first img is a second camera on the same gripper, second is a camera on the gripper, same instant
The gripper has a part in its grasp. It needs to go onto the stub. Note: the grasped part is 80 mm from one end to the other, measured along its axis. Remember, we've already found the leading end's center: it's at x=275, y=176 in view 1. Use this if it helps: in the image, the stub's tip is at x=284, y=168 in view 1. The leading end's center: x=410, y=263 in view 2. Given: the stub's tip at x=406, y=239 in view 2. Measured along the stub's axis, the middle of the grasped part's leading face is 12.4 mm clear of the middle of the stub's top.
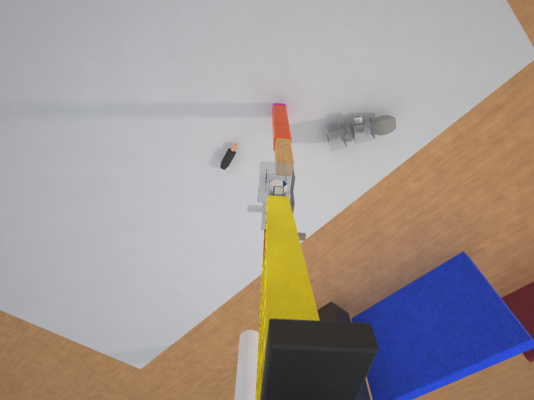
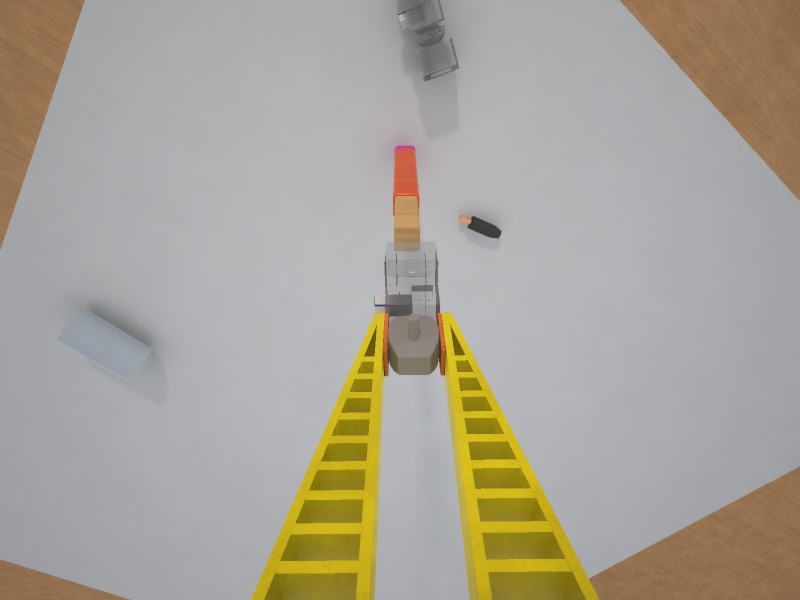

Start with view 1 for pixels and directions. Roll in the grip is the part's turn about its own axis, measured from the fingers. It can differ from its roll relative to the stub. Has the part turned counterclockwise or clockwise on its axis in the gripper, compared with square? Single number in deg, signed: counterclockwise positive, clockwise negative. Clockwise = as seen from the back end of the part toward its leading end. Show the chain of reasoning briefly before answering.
Across its leading end, its midline runs from x=259, y=175 to x=291, y=177
Square in the fingers, that would run from x=259, y=175 to x=291, y=177
So it's rolled about 0°
Answer: 0
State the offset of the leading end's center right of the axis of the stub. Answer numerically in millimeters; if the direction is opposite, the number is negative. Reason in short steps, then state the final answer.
Leading end at x=275, y=176, stub at x=284, y=168
Gap along the axis ≈ 12.4 mm
Pushed straight on, it lands at x=275, y=169
Its miss has a component of 9.7 px left
Scale that way ≈ 1.24 px/mm
Offset = 9.7 / 1.24 = 7.8 mm
Answer: -7.8
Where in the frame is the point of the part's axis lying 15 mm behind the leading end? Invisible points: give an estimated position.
x=275, y=186
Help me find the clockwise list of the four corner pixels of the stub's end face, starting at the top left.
x=277, y=159, x=294, y=161, x=292, y=176, x=275, y=175
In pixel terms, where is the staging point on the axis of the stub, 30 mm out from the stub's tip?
x=286, y=186
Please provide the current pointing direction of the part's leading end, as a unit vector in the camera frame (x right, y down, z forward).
[0.00, -0.54, 0.84]
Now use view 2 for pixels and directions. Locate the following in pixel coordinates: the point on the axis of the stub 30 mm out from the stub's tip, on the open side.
x=407, y=267
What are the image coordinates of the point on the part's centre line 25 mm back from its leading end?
x=411, y=288
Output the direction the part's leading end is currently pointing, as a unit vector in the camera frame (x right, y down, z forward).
[0.00, -0.54, 0.84]
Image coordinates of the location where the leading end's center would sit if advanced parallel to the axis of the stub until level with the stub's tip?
x=410, y=252
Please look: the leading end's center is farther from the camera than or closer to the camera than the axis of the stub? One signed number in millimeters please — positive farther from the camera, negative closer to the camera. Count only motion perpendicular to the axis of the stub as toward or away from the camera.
7.7
